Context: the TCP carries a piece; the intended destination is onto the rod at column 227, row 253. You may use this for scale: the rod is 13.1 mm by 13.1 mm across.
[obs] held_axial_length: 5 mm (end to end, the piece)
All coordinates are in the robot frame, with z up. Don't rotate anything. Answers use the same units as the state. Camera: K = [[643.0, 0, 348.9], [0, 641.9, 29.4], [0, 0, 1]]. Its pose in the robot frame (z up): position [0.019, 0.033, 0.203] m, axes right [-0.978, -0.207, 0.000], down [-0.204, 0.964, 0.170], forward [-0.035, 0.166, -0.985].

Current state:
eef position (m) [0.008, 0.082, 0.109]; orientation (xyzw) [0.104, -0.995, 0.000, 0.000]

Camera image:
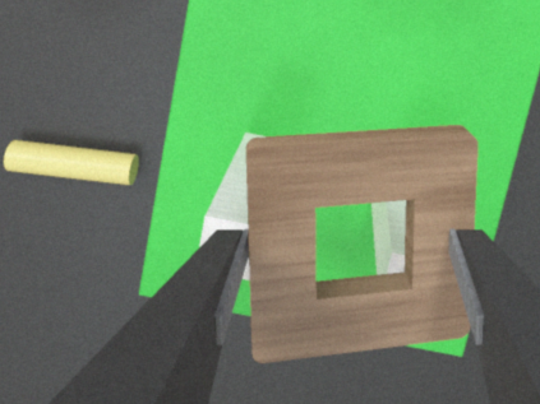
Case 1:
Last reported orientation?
[0.104, -0.995, 0.000, 0.000]
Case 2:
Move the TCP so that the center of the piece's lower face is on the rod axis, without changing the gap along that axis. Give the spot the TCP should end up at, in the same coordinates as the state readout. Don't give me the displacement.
[0.031, 0.110, 0.109]
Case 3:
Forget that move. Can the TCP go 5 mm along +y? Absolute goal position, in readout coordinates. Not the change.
[0.008, 0.087, 0.109]
